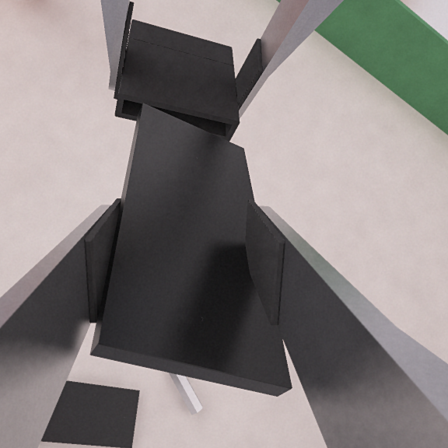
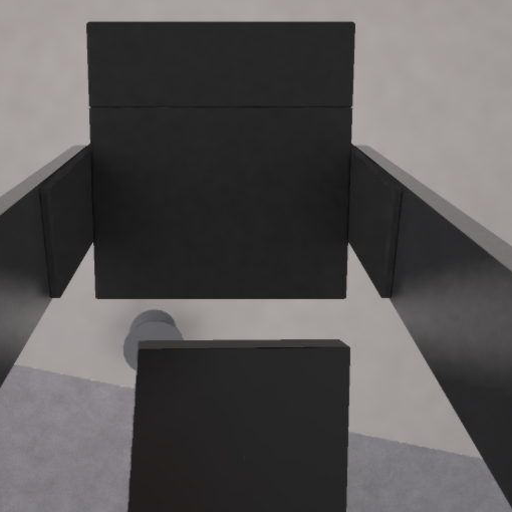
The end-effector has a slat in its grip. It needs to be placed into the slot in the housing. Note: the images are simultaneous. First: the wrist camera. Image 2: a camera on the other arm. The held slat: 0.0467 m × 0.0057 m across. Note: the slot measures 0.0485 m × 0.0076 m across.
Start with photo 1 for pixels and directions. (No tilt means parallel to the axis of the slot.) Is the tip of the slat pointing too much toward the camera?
No
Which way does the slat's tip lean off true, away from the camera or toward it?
Away
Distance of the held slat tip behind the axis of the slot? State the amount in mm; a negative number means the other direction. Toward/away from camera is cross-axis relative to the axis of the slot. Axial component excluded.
-3.1
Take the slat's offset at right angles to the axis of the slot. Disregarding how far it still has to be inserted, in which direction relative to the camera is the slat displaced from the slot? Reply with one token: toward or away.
toward
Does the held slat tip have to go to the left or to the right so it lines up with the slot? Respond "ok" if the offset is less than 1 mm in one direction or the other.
Left
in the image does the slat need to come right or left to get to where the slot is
left
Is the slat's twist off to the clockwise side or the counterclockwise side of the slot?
clockwise
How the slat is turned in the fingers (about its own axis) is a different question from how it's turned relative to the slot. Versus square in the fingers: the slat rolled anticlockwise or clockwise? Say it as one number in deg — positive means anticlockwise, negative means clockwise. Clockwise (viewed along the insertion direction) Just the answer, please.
-26
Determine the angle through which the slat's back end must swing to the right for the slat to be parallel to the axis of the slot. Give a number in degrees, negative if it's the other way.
0
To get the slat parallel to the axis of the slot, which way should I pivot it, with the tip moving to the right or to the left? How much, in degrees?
0°
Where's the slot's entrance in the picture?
(177, 119)
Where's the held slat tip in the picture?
(192, 131)
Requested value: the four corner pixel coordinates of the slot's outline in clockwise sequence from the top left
(123, 99), (232, 124), (226, 136), (121, 113)
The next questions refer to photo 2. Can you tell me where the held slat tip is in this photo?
(245, 343)
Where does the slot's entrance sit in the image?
(220, 286)
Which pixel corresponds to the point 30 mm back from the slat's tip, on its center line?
(239, 488)
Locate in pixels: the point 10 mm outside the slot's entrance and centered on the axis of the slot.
(220, 328)
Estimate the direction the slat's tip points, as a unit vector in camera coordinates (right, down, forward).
[0.05, -0.99, 0.09]
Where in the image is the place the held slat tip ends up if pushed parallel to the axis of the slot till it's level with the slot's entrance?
(246, 295)
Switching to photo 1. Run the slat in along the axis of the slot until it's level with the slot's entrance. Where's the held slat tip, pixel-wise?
(192, 113)
